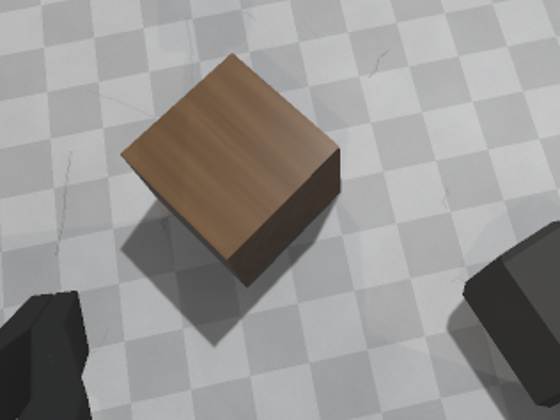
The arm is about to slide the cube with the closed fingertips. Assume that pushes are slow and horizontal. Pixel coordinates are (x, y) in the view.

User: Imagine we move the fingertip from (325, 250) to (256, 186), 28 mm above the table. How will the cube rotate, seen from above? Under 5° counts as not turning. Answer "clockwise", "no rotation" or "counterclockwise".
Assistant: no rotation
